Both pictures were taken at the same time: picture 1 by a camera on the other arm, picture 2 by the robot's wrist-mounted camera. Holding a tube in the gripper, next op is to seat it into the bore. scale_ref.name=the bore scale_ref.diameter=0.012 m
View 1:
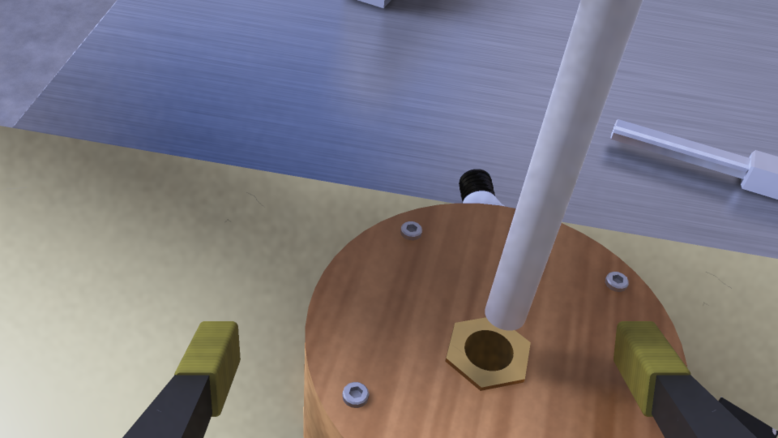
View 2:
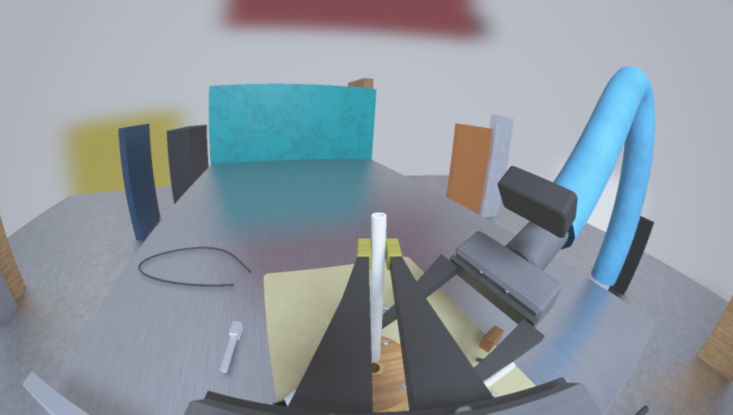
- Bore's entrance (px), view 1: (489, 350)
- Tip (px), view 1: (505, 314)
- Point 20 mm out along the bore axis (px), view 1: (505, 297)
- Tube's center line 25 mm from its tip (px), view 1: (532, 234)
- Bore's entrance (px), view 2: (373, 367)
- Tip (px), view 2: (374, 357)
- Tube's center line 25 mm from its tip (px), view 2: (375, 339)
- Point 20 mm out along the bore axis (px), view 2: (375, 355)
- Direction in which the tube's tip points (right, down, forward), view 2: [0.00, 0.95, 0.32]
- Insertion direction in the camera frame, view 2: [-0.06, 0.94, 0.33]
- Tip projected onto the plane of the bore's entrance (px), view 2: (373, 366)
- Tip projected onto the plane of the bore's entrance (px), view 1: (493, 352)
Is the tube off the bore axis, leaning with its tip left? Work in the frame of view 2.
No
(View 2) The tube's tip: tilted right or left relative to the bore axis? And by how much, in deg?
Right, 3.5 degrees
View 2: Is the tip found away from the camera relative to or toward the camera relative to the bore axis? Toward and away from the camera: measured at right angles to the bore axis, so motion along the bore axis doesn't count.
Away
